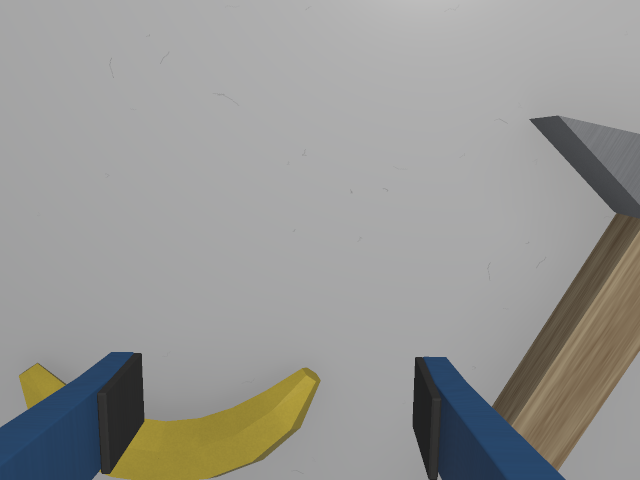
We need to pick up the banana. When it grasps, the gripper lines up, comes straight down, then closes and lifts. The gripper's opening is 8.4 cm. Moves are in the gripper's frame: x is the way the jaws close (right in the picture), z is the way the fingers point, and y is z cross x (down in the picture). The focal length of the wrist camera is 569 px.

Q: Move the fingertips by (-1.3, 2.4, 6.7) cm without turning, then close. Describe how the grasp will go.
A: It slips out as the fingers close.

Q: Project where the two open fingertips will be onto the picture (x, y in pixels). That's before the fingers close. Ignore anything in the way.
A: (164, 373) and (358, 377)

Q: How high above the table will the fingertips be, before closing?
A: 1.4 cm
